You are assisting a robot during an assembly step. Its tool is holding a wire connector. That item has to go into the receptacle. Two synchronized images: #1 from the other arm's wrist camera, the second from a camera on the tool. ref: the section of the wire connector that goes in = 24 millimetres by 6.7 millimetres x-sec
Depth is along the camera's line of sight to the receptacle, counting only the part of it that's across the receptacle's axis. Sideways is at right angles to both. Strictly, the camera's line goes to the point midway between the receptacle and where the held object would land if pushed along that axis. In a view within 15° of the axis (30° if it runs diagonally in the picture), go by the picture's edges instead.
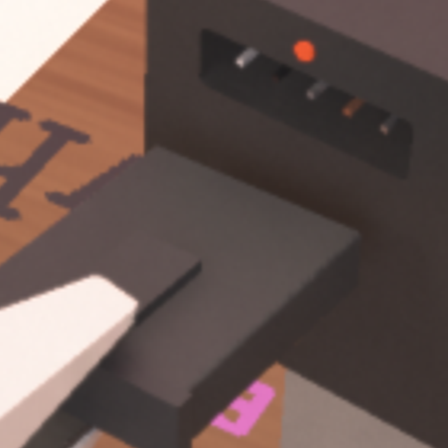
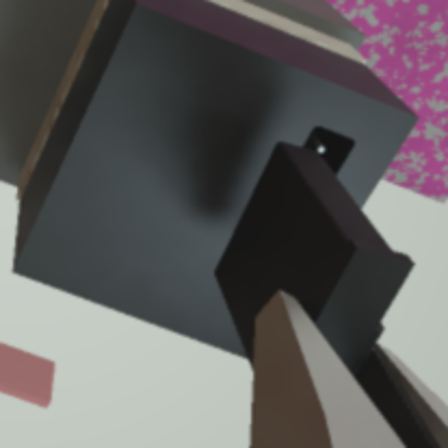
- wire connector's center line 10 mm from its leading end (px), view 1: (194, 265)
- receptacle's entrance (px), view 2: (297, 198)
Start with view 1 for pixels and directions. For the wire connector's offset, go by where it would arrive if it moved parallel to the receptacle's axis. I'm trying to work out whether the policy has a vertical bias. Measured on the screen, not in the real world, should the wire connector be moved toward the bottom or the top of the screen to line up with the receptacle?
Top
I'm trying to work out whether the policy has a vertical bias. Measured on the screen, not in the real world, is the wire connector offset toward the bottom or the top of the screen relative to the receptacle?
Bottom
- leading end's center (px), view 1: (255, 213)
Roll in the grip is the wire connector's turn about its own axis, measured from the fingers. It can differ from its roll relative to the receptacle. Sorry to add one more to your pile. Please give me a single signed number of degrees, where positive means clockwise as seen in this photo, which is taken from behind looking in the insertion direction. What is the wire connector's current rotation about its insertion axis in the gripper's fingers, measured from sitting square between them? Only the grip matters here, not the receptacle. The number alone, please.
-14
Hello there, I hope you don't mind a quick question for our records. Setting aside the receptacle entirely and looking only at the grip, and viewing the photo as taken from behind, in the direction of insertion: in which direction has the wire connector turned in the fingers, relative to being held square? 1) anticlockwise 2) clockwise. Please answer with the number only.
1
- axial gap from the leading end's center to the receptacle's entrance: 9 mm
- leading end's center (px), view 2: (264, 214)
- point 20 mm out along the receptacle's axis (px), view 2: (334, 265)
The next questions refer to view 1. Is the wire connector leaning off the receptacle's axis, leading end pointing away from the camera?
yes
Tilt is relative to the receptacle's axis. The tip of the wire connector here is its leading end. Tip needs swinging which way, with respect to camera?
Toward the camera.
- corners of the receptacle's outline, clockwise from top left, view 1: (200, 25), (414, 123), (407, 182), (198, 83)
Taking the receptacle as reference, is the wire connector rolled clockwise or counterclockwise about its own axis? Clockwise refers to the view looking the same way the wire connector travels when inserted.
counterclockwise
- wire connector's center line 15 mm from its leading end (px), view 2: (295, 272)
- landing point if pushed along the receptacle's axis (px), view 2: (251, 187)
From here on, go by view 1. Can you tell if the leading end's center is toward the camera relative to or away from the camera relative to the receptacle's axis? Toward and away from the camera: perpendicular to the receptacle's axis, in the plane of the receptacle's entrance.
away
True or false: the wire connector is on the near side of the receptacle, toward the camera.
False
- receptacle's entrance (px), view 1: (302, 102)
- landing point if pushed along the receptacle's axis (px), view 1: (307, 165)
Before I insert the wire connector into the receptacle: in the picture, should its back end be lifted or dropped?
Dropped
